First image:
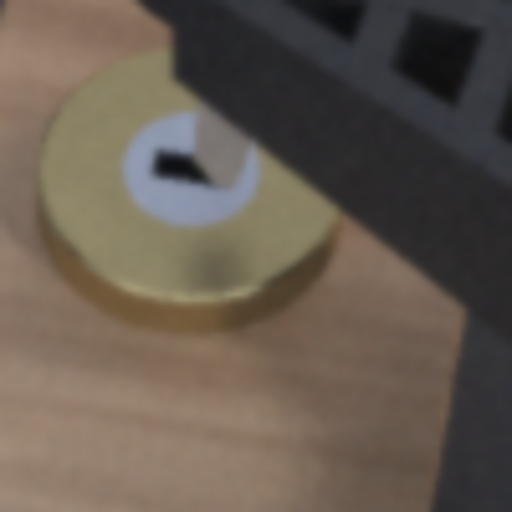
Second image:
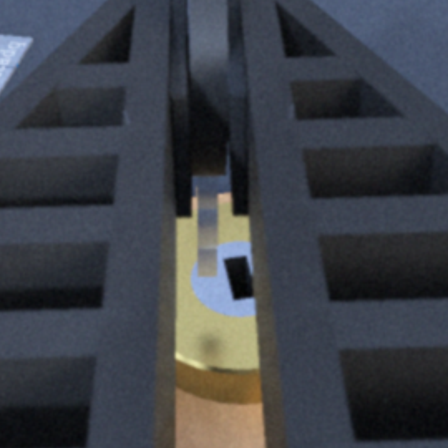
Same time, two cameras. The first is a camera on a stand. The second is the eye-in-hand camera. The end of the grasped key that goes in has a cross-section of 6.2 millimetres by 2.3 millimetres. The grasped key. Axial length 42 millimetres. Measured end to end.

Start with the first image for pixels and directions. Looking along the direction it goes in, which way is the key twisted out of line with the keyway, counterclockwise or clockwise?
It's twisted 9° clockwise out of line.

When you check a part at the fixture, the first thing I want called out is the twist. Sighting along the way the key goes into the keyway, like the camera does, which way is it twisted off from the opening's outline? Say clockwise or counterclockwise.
clockwise

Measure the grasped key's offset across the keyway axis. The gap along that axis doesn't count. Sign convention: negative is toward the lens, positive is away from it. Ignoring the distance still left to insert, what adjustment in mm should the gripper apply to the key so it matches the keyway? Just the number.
5

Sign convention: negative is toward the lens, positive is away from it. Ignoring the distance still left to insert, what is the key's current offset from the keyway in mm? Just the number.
-5

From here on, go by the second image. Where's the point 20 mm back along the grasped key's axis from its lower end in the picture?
[207, 137]

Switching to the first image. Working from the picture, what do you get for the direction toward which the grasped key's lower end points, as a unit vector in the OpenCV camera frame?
[-0.06, 0.69, 0.72]

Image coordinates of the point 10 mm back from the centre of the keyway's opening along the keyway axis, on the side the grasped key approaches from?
[195, 102]

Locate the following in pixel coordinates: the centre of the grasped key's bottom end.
[228, 177]

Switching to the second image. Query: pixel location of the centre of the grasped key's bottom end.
[207, 270]

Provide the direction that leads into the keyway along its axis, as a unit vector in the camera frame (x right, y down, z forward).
[0.04, 0.87, 0.50]

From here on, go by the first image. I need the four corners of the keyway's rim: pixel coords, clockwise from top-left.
[156, 148], [233, 161], [227, 189], [150, 176]

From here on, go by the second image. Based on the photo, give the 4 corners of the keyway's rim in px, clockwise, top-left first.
[222, 258], [246, 255], [258, 297], [233, 301]

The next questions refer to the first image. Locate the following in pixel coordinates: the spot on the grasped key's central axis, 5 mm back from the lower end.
[231, 142]

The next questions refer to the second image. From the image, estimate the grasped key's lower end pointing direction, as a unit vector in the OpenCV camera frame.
[0.01, 0.86, 0.51]

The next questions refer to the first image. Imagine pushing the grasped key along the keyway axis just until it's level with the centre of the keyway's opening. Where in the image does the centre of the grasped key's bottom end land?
[226, 218]

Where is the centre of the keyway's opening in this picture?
[191, 169]

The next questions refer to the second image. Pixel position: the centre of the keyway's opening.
[240, 277]

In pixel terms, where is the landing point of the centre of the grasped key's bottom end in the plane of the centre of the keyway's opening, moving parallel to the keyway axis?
[208, 307]

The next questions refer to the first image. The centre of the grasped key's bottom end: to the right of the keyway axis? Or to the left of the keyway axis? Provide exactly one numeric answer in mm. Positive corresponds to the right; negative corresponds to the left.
3

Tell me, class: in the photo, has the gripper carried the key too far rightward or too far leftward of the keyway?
It has carried it too far rightward.

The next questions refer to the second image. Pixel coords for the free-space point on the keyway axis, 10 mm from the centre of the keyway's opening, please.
[239, 217]

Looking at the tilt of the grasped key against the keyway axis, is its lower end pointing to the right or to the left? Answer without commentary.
left

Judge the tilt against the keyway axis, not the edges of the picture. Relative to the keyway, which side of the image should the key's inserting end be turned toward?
Right
